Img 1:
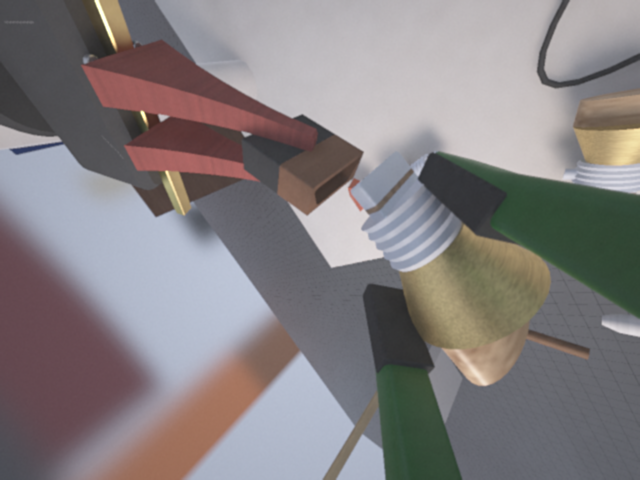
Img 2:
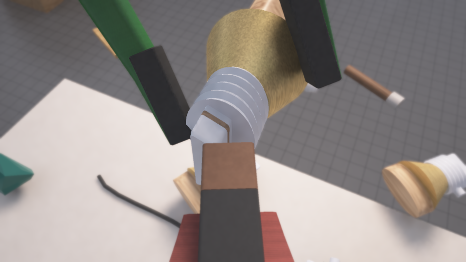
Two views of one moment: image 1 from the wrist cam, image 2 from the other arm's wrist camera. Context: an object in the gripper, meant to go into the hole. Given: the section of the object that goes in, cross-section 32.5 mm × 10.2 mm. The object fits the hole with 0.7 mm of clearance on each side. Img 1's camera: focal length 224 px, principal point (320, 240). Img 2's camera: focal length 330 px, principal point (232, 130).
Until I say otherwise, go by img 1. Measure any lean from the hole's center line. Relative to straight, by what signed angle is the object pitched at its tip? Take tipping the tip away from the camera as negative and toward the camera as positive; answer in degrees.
+13°
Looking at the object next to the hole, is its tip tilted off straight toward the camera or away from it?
Its tip is tilted off toward the camera.
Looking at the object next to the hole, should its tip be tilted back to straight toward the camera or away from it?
Its tip should be tilted back away from the camera.
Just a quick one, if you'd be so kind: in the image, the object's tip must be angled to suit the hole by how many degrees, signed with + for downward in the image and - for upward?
+17°
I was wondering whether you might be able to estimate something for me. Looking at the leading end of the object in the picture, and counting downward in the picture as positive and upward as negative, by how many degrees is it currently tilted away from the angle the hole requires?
-17°
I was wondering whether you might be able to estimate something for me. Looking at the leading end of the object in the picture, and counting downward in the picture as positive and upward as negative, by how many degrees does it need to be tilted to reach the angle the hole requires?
+17°
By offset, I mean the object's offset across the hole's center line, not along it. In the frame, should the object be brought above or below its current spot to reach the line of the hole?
Below
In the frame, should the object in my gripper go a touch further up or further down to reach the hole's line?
down
